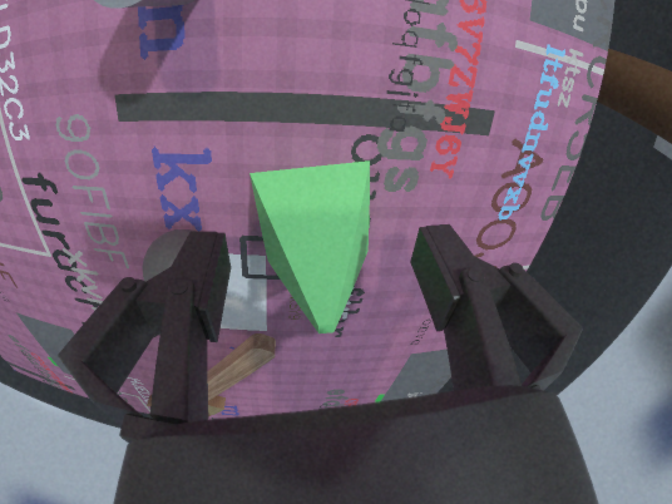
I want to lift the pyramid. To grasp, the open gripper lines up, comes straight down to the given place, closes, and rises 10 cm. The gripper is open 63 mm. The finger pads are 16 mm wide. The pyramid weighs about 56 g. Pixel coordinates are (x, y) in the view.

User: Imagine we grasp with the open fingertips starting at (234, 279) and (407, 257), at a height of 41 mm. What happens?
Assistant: It's held firmly, and lifts cleanly.
